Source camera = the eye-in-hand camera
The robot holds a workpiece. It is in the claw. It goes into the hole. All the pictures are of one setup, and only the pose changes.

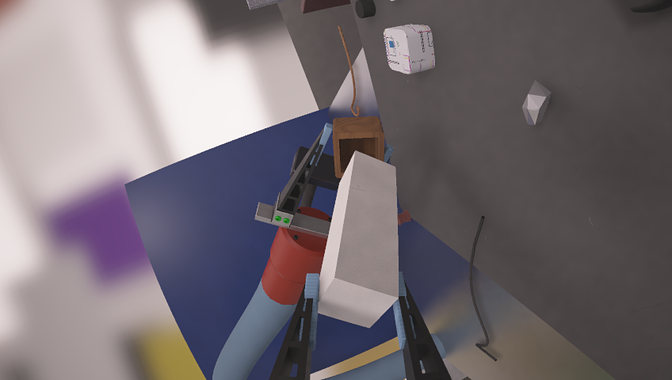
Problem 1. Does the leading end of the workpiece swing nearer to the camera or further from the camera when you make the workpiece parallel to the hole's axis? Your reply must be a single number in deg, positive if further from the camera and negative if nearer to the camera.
1
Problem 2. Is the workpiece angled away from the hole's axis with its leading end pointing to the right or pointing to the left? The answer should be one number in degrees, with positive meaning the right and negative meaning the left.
7
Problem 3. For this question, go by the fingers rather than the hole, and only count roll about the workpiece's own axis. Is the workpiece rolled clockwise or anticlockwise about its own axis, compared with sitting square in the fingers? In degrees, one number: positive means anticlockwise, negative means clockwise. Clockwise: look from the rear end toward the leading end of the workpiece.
-22
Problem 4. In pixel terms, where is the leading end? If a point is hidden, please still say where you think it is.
[366, 175]
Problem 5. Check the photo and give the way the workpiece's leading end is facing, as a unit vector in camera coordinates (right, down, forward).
[0.12, -0.58, 0.80]
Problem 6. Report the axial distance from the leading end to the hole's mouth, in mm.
29 mm

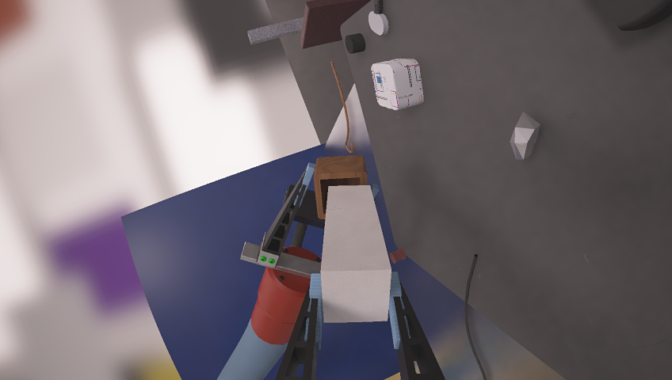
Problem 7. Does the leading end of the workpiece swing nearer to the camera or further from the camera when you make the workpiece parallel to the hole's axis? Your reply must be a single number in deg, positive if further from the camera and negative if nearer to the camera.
-8
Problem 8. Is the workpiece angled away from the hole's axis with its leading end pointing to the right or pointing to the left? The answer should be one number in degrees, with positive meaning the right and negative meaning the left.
0
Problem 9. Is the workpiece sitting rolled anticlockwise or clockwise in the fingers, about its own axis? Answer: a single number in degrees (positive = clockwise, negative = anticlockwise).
0
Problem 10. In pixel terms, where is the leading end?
[349, 204]
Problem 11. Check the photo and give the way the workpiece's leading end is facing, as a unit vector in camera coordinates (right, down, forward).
[0.00, -0.34, 0.94]
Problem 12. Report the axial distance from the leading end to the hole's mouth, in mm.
8 mm
